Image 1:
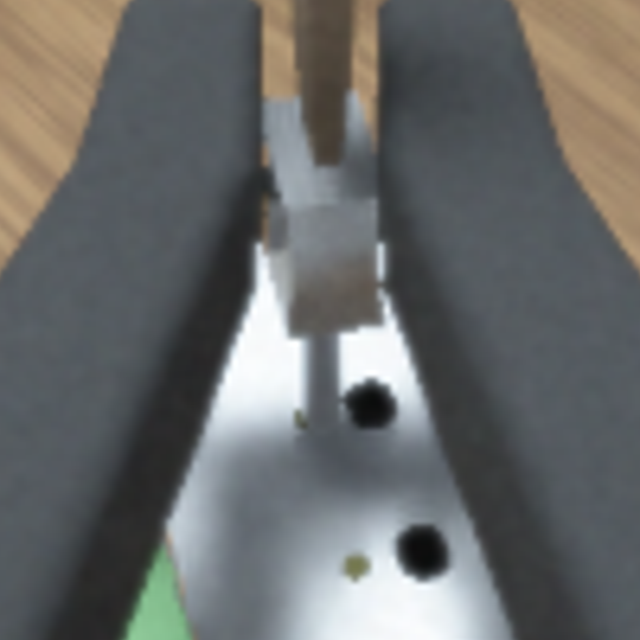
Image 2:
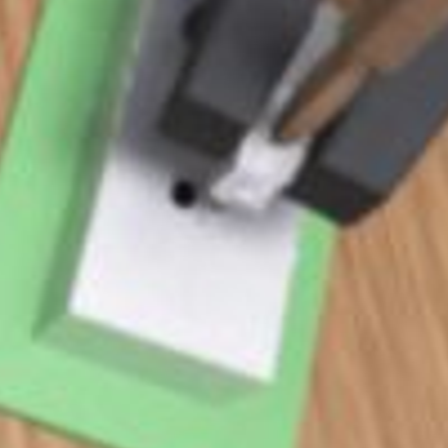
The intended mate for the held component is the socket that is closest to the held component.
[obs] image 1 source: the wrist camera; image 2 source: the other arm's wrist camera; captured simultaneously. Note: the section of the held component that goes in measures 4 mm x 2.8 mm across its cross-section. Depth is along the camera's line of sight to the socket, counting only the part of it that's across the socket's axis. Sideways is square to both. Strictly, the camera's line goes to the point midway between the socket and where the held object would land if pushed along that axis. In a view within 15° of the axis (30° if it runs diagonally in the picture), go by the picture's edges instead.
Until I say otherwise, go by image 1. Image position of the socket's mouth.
[371, 404]

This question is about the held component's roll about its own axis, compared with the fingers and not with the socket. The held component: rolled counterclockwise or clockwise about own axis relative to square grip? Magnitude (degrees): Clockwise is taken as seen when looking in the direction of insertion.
Unclear from this view: somewhere between 16° clockwise and 19° counterclockwise. I'd look again from closer, or from another side.

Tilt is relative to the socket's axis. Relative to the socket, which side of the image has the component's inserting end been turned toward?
Left

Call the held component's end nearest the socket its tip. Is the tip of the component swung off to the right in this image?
No.

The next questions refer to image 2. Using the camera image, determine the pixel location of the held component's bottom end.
[215, 194]

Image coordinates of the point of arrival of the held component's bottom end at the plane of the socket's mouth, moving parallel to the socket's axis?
[212, 197]

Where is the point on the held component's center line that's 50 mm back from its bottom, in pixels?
[371, 43]

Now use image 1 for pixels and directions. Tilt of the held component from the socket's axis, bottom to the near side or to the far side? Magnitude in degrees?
Near side, 7°

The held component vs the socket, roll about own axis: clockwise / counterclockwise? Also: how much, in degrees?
Hard to tell from this view: somewhere between 19° clockwise and 17° counterclockwise. I'd look again from closer, or from another side.

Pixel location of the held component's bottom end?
[321, 419]

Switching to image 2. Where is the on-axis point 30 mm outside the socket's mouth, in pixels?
[296, 99]

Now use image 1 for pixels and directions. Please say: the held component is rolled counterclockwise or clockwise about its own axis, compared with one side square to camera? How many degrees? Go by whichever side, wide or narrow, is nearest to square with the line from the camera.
Hard to tell from this view: probably between 21° clockwise and 15° counterclockwise. I'd look again from closer, or from another side.

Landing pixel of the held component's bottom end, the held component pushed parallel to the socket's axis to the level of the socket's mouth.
[322, 427]

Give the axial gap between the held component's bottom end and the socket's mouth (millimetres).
0.9 mm

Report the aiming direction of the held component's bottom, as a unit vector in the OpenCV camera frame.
[0.00, 0.81, 0.58]

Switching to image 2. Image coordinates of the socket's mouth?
[183, 194]

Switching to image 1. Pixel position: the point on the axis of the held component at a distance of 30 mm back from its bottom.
[321, 68]
